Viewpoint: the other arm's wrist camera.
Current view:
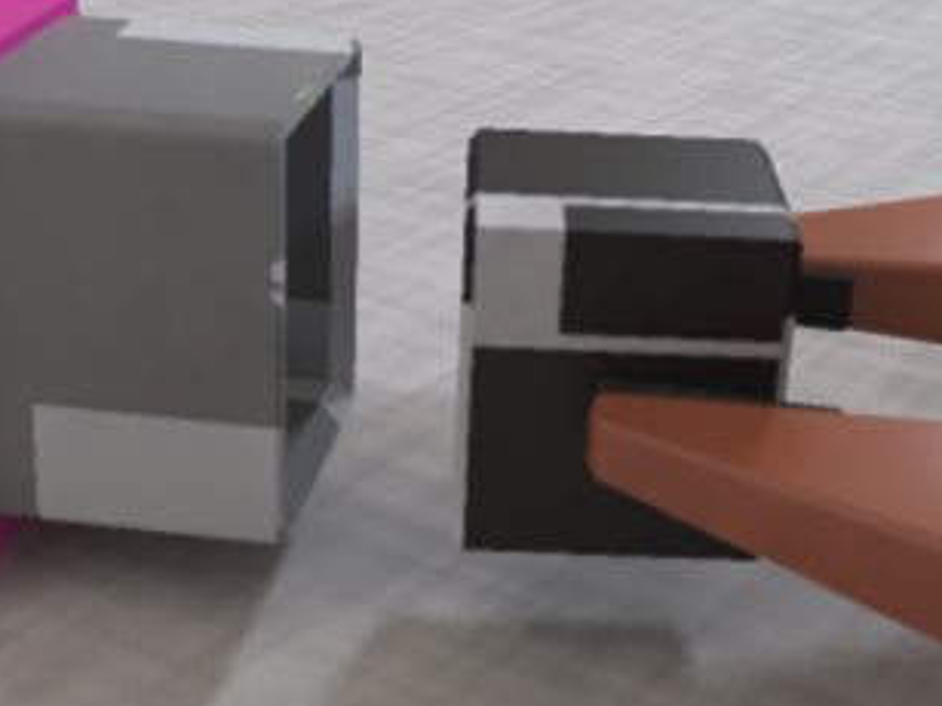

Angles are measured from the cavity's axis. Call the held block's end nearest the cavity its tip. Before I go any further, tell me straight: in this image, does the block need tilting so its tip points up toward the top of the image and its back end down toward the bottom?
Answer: Yes
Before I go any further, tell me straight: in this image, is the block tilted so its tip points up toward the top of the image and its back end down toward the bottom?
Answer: No
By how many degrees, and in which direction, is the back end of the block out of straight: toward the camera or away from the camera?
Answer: 8°, away from the camera
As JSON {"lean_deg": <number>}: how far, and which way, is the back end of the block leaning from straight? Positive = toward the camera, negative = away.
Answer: {"lean_deg": -8}
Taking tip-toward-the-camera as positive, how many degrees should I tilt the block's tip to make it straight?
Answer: -8 degrees
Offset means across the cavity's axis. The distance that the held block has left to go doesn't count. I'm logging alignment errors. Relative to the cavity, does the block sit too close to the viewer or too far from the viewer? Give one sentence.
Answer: It sits too close to the viewer.
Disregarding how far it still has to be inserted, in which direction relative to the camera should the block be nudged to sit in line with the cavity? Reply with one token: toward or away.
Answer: away
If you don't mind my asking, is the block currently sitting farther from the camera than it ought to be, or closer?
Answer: closer
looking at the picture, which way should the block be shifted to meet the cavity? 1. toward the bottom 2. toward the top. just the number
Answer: 2
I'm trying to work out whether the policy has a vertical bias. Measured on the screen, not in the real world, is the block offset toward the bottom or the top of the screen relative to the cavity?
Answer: Bottom
